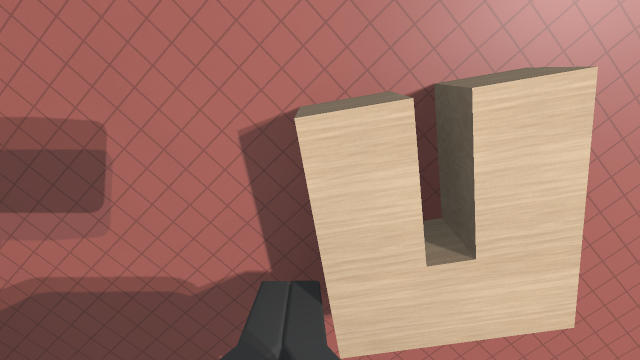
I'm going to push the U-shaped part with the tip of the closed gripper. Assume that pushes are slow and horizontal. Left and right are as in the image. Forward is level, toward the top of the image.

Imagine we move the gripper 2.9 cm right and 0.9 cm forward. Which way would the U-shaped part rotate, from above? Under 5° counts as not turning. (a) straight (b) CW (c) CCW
c

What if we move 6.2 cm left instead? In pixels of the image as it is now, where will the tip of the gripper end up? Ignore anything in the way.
(109, 298)

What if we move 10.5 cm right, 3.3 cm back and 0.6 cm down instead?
(561, 356)

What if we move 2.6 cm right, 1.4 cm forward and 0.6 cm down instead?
(366, 251)
